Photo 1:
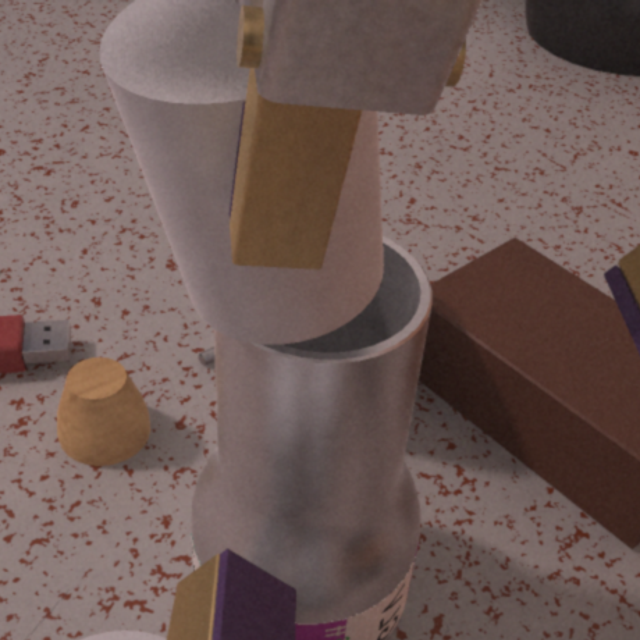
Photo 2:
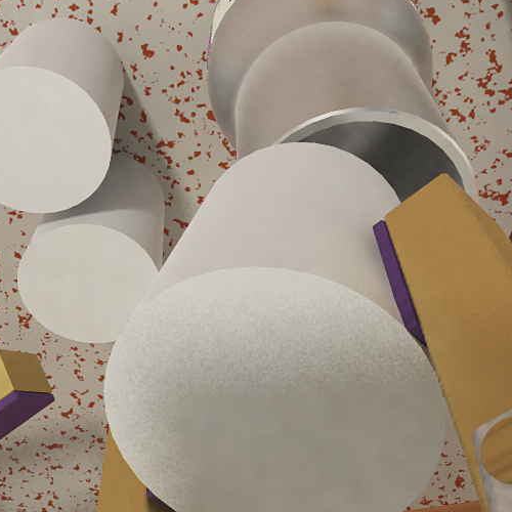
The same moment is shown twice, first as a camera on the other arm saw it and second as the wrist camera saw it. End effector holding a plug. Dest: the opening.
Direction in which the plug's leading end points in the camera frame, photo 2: [0.21, -0.43, 0.88]
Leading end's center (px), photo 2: [301, 242]
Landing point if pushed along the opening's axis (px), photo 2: [297, 216]
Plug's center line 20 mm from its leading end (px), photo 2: [287, 314]
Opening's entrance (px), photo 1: [322, 284]
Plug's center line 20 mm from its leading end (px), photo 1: [263, 162]

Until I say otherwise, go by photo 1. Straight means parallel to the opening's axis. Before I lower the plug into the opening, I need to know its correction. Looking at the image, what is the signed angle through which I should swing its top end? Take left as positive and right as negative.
-10°

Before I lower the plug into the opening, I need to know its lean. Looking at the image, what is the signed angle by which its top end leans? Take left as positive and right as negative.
10°

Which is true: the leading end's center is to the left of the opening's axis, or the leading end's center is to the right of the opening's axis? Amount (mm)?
Left, 5.8 mm

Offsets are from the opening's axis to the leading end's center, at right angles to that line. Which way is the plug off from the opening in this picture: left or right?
left
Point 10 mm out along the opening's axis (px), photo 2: [367, 256]
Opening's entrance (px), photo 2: [357, 220]
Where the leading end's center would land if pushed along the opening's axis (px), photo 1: [284, 310]

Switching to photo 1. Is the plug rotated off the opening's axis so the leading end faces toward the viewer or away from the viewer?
Away

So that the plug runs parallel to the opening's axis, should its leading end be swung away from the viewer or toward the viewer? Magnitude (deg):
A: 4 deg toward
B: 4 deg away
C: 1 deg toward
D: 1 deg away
A
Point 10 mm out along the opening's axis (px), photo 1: [326, 233]
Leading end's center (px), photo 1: [285, 272]

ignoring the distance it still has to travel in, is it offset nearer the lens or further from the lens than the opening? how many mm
nearer the lens, 6.6 mm

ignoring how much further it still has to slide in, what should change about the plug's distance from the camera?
make it farther
